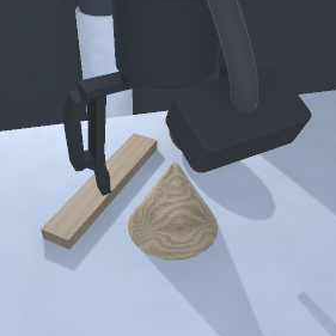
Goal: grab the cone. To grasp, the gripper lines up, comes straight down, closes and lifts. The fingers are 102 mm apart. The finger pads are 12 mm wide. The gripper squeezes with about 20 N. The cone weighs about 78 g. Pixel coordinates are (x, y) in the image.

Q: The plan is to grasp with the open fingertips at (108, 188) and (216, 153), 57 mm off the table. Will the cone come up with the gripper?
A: No.
